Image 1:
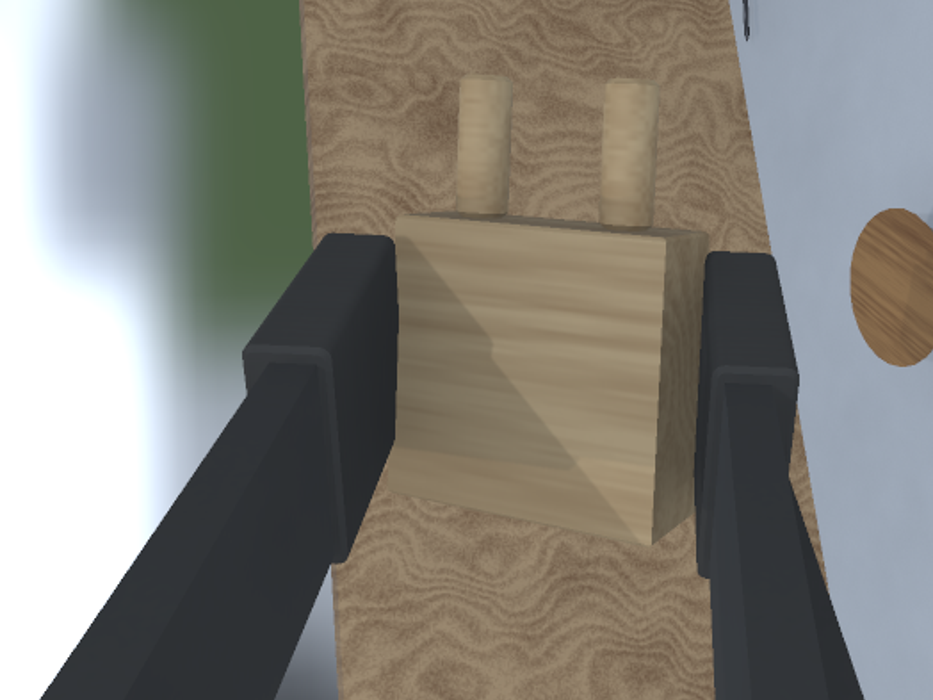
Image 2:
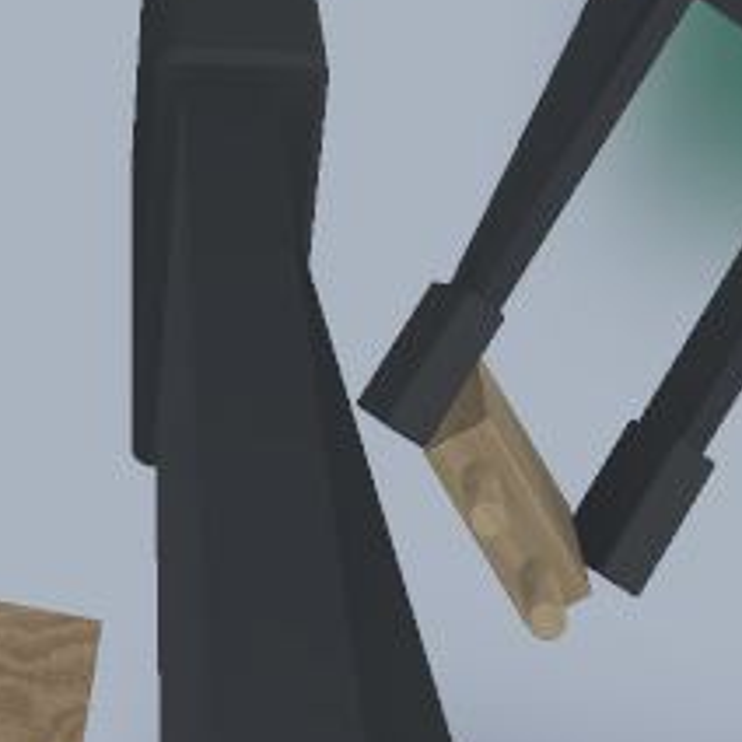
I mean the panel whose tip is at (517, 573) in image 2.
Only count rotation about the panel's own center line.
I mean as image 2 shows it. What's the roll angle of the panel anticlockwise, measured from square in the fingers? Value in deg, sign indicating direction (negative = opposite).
-24.7
